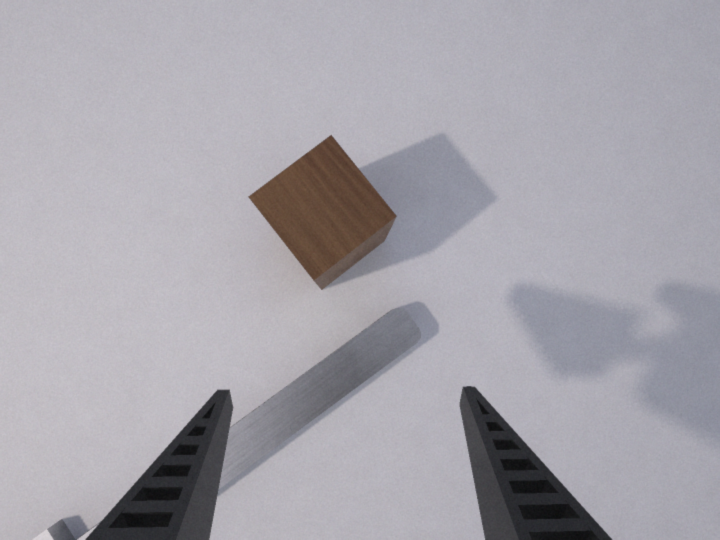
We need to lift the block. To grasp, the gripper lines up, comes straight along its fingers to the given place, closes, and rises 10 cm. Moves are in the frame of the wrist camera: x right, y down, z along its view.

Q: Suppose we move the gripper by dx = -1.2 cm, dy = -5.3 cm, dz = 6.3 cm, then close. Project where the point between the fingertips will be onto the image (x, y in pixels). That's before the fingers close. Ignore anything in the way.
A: [322, 232]

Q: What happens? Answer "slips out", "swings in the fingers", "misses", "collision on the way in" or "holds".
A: misses

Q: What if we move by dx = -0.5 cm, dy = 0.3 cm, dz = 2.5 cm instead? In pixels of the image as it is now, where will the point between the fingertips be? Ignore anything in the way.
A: [334, 386]

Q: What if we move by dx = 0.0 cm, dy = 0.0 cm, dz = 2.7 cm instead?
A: [349, 374]

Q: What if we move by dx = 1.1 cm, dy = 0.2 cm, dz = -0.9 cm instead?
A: [385, 412]

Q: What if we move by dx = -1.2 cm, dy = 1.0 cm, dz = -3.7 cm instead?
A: [287, 491]
